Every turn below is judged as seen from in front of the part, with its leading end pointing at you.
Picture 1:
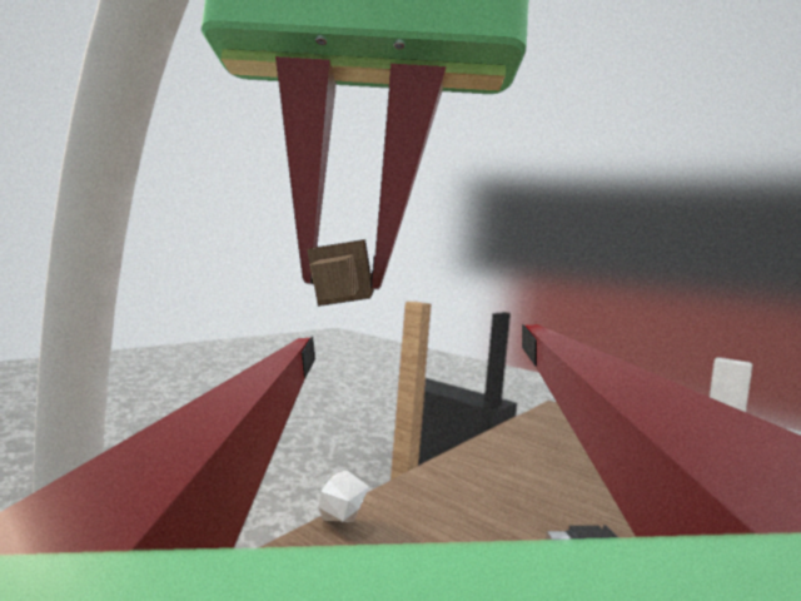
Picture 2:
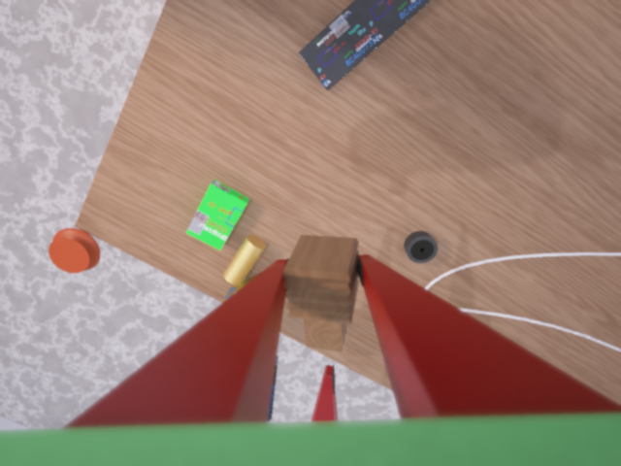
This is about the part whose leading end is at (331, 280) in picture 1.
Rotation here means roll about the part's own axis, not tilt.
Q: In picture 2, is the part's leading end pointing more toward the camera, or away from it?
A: away
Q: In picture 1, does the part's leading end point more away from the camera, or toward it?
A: toward
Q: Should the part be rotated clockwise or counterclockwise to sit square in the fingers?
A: clockwise
